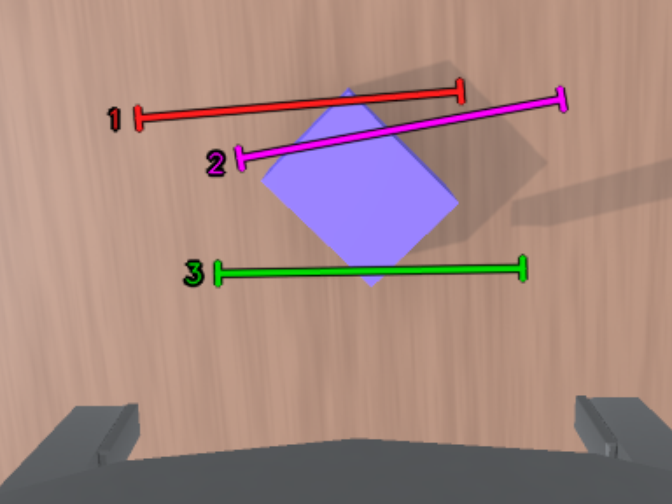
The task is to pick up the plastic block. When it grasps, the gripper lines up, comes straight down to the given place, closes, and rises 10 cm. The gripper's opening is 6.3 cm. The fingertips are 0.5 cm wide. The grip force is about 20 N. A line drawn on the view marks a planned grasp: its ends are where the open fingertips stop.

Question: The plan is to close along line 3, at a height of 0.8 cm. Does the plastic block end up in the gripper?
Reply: No
